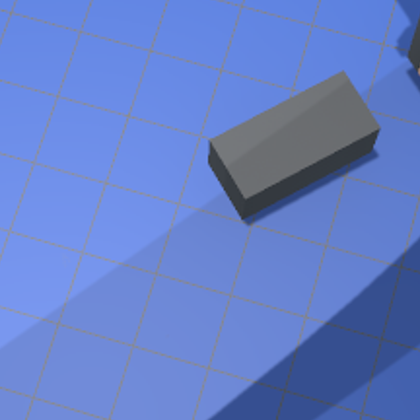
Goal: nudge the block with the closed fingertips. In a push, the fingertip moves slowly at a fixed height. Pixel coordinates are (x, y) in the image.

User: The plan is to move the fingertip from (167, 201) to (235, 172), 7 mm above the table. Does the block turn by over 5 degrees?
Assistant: No.
